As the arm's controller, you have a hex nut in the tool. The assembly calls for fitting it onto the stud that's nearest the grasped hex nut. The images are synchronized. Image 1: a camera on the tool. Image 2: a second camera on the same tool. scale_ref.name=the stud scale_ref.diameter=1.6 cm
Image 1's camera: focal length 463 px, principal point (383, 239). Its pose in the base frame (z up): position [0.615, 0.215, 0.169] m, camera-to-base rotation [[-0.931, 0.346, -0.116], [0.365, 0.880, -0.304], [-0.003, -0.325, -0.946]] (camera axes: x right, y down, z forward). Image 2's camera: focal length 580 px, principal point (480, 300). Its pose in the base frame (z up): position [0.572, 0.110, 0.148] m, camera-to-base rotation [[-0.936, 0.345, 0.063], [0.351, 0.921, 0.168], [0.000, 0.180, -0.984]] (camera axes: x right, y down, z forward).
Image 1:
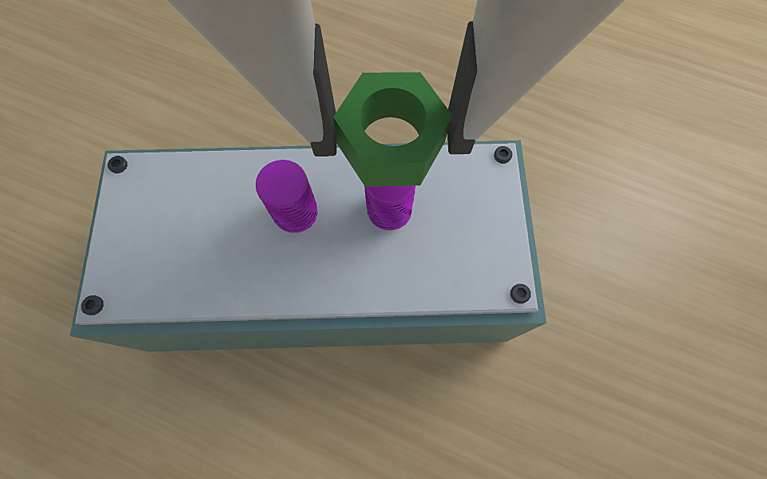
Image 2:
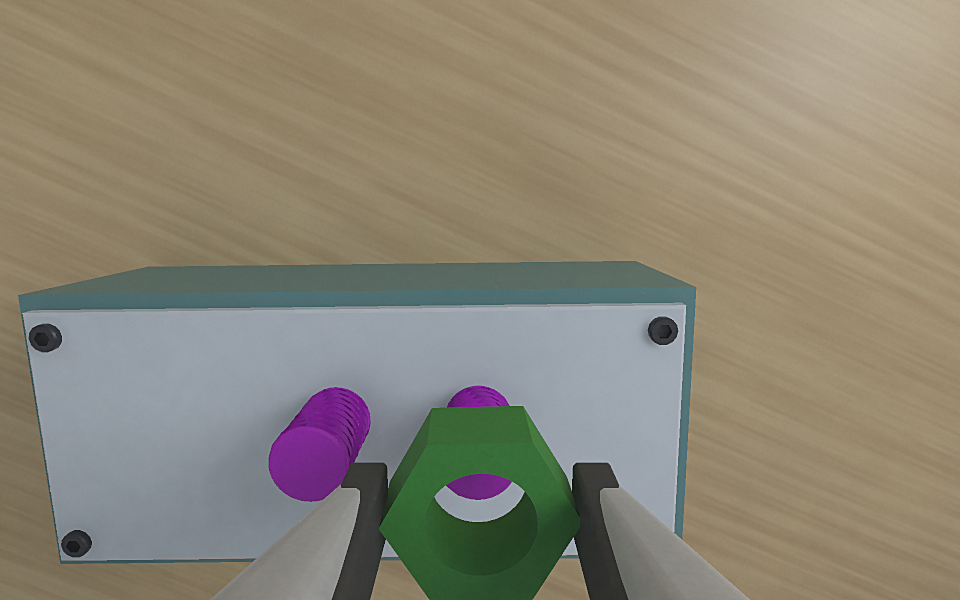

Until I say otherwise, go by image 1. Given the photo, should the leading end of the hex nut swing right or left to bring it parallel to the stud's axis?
Right
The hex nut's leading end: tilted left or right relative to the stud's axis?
Left
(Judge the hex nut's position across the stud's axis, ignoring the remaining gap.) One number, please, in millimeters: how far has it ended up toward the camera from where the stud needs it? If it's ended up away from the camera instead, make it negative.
-4.1 mm
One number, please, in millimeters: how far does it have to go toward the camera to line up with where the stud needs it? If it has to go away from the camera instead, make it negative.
+4.1 mm
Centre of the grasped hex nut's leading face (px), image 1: (390, 143)
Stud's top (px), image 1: (390, 179)
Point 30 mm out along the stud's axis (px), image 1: (391, 122)
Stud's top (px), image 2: (477, 464)
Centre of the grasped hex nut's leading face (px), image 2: (478, 478)
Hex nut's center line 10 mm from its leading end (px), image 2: (480, 511)
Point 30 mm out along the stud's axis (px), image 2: (477, 561)
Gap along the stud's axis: 13.4 mm
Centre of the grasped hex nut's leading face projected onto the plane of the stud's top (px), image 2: (478, 444)
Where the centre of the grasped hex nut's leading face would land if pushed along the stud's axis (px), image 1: (390, 166)
